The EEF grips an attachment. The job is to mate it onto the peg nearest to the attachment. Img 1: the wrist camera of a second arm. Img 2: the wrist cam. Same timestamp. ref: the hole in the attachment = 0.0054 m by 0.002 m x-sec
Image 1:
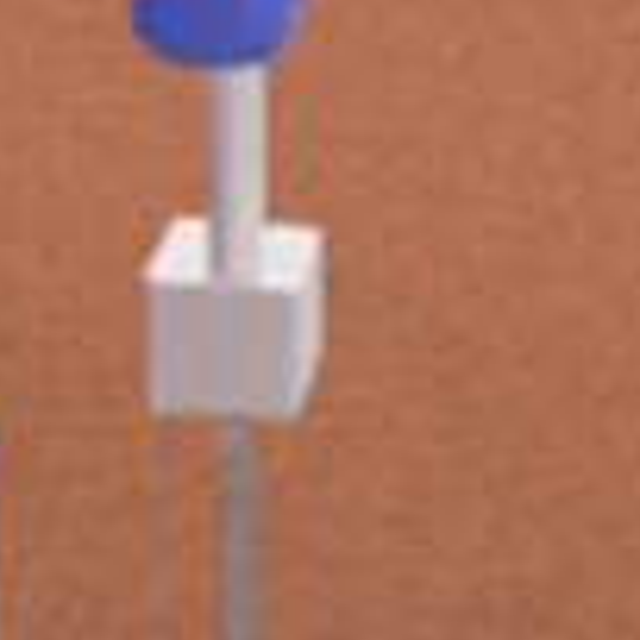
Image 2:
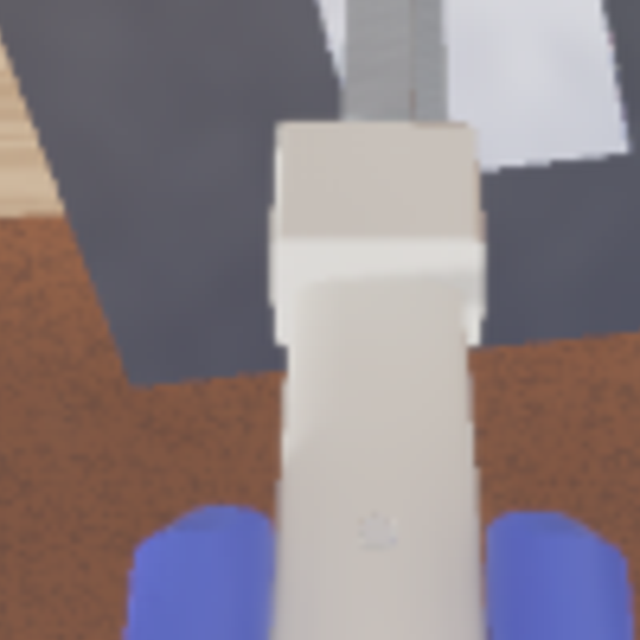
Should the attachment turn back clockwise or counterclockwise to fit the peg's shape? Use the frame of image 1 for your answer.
counterclockwise
